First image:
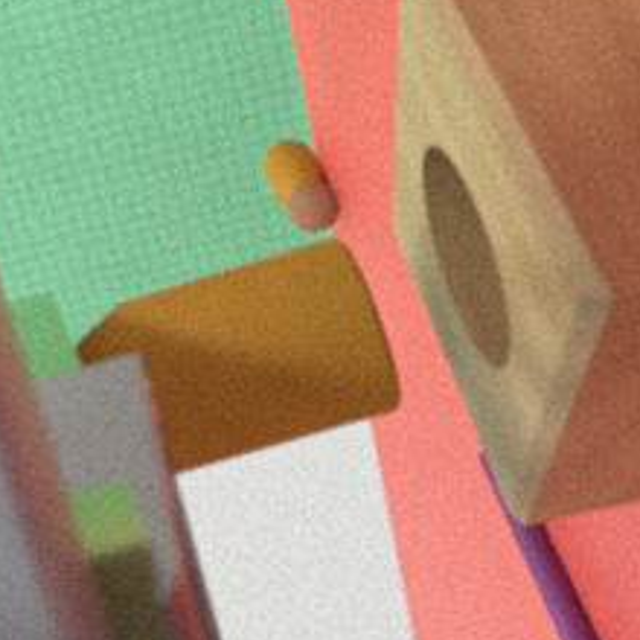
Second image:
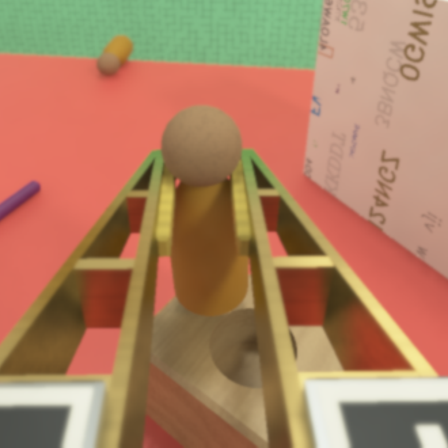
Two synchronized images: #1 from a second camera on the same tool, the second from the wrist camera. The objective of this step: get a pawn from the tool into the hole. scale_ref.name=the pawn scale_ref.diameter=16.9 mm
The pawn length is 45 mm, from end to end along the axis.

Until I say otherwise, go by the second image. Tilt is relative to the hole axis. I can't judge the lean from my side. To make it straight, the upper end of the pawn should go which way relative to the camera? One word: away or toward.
away

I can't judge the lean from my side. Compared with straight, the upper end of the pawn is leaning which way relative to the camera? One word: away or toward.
toward

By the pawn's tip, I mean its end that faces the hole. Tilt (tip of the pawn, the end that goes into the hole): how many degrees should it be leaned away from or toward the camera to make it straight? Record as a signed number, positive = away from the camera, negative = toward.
-2°

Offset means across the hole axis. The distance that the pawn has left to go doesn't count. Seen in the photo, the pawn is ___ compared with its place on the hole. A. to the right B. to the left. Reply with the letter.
B

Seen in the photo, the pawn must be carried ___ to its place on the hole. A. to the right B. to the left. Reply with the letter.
A

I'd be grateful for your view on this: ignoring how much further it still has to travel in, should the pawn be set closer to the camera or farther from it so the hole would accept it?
closer

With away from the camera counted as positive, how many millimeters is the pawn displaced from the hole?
9.2 mm

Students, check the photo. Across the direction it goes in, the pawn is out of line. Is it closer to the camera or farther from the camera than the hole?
Farther

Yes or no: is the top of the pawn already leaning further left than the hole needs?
yes

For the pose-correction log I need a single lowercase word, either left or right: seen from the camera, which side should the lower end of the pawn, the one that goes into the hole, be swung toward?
left
